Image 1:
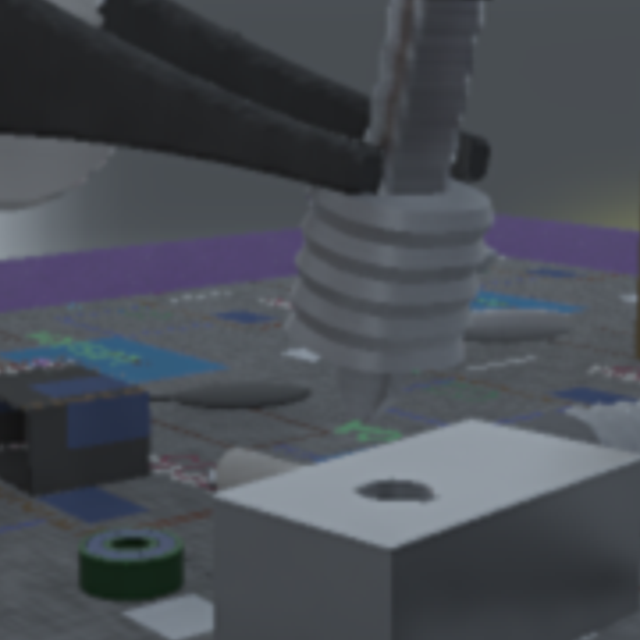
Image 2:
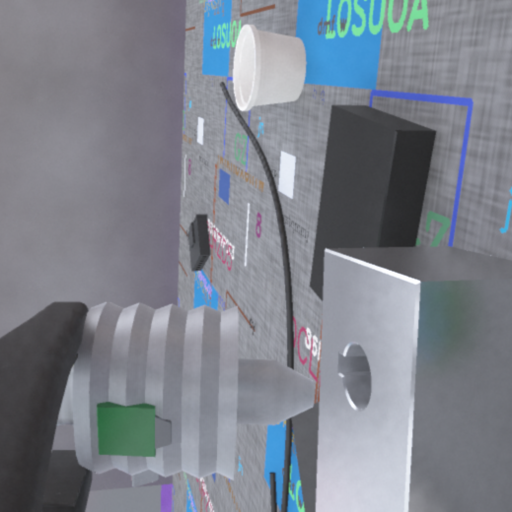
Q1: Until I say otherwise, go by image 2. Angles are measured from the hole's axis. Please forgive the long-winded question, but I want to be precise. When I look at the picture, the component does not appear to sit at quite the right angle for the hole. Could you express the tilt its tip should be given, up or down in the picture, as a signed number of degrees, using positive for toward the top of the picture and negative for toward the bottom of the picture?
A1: +6°
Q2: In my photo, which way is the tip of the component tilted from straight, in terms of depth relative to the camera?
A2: Toward the camera
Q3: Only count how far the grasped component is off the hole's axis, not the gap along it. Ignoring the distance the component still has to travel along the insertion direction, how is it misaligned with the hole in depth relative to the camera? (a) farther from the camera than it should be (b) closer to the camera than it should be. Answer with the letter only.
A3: b
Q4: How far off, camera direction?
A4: 7.2 mm too close to the camera.
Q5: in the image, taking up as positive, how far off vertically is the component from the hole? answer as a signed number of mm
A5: -2.7 mm
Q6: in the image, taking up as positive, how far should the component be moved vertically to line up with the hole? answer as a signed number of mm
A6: +2.7 mm
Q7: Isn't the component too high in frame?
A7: No
